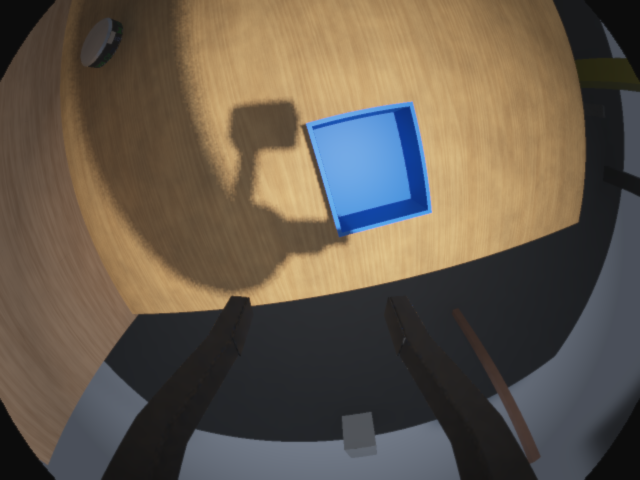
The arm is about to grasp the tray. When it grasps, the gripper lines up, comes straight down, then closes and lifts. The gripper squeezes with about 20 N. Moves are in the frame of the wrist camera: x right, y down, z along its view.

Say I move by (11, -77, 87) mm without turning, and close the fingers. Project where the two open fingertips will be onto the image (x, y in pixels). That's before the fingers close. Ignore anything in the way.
(292, 190) and (369, 191)

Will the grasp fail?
Yes.
